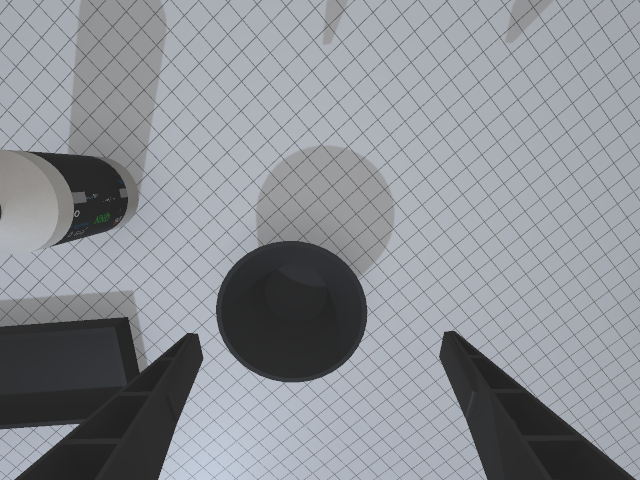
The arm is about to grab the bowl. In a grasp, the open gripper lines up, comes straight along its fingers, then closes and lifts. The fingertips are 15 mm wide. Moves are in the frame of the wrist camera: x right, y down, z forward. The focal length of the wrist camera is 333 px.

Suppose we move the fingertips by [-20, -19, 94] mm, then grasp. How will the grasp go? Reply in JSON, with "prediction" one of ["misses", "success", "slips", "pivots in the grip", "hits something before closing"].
{"prediction": "success"}

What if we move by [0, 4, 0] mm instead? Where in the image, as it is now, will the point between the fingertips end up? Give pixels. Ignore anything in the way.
[321, 353]

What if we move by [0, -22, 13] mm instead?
[321, 291]

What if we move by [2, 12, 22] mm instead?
[324, 353]

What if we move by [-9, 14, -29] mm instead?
[297, 409]
